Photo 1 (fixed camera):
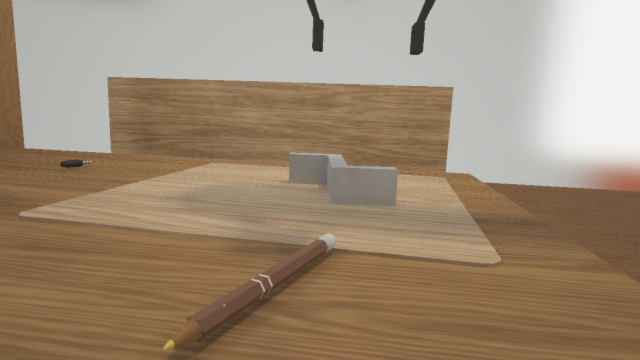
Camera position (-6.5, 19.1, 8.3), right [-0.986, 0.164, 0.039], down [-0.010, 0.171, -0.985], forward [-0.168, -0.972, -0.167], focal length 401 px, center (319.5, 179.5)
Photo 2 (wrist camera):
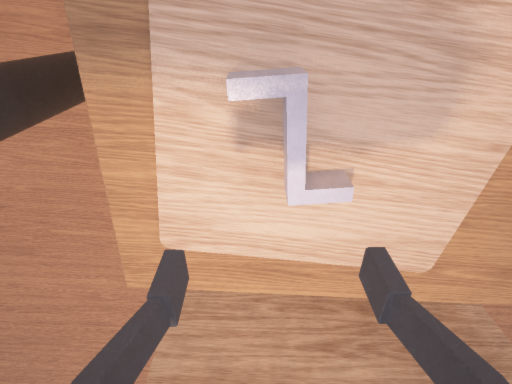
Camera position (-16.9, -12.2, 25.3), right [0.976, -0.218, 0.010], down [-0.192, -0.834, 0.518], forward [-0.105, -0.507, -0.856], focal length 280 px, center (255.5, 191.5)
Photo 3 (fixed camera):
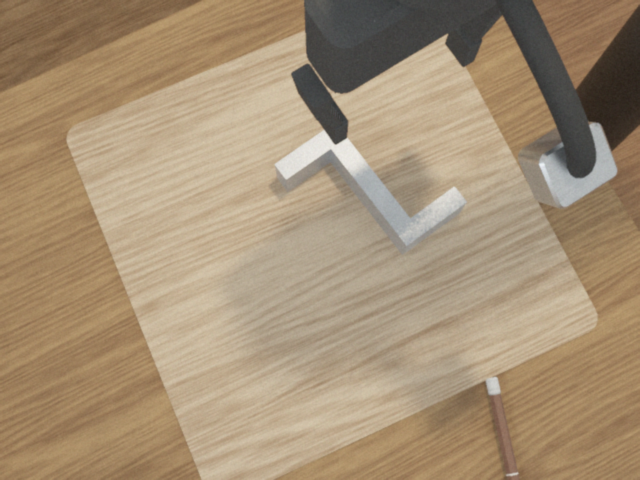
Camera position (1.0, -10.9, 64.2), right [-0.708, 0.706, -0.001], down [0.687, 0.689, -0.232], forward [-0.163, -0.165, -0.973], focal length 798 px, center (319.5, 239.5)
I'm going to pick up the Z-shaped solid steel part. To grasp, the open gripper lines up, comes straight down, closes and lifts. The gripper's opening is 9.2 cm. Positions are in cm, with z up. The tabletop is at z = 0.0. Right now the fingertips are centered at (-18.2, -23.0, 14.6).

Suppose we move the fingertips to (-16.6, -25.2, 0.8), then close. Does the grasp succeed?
No.

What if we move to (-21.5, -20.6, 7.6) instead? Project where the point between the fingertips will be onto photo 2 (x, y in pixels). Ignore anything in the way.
(215, 173)

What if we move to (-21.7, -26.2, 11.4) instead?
(230, 270)
